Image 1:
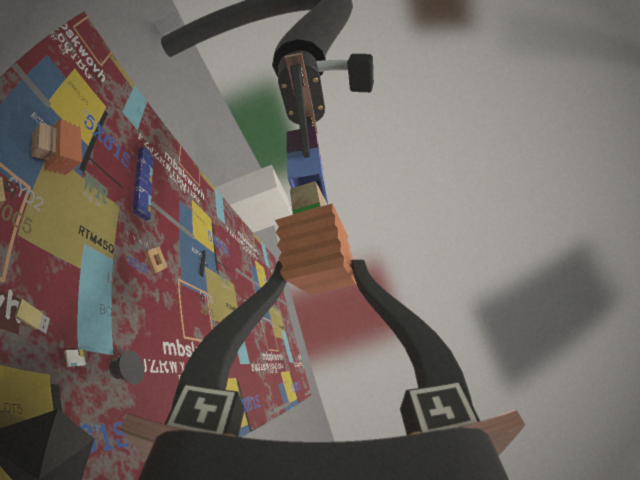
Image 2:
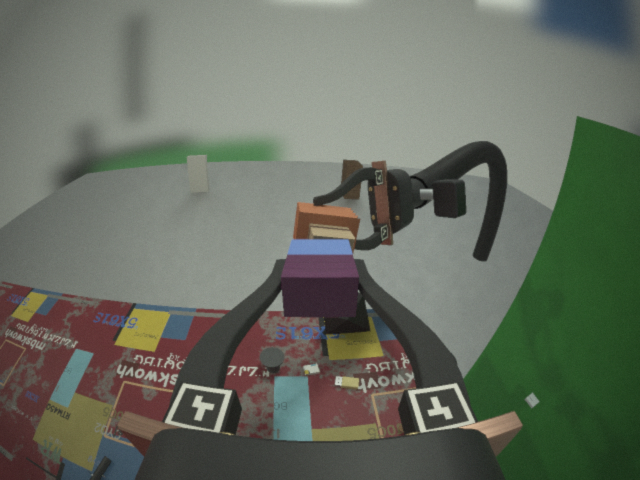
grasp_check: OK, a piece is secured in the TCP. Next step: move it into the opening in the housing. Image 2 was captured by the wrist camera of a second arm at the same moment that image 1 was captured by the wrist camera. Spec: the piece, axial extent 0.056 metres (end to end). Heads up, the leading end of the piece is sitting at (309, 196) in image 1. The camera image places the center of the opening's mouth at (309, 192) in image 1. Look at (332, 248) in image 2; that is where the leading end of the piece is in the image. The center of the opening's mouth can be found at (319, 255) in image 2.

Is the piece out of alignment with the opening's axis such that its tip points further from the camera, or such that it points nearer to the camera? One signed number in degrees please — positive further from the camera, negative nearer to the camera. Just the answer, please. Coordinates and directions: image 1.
-7

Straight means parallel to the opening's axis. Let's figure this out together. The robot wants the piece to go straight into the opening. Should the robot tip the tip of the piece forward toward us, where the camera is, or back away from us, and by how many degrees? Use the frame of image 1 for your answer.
Back away from us, 7 degrees.

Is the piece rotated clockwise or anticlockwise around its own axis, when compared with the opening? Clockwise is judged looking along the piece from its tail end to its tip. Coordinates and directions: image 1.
anticlockwise

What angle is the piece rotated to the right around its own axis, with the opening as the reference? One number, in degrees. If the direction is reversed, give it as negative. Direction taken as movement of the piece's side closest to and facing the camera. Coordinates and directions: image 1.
-8

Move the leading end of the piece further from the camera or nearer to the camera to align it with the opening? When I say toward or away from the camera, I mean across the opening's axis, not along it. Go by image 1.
further

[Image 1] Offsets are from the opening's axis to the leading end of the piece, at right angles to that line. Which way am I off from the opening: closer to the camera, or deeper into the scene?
Closer to the camera.

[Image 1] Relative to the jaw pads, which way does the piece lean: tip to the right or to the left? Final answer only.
left

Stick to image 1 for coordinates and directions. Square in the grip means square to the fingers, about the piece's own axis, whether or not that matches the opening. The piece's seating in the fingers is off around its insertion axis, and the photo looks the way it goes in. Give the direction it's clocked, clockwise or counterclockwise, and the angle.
counterclockwise, 15°

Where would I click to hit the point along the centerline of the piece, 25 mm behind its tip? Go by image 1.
(315, 231)

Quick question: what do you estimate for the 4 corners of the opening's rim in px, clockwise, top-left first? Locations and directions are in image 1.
(292, 179), (318, 175), (324, 203), (301, 207)

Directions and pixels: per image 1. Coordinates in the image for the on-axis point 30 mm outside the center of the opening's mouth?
(313, 229)

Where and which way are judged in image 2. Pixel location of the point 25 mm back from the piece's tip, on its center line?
(326, 234)

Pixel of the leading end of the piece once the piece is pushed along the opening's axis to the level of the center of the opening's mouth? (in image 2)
(333, 254)

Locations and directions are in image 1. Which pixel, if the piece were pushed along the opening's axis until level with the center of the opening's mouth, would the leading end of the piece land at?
(308, 184)

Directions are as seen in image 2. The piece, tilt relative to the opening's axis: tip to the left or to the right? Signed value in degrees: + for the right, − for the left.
7

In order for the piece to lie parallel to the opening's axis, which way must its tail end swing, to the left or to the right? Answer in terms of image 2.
right
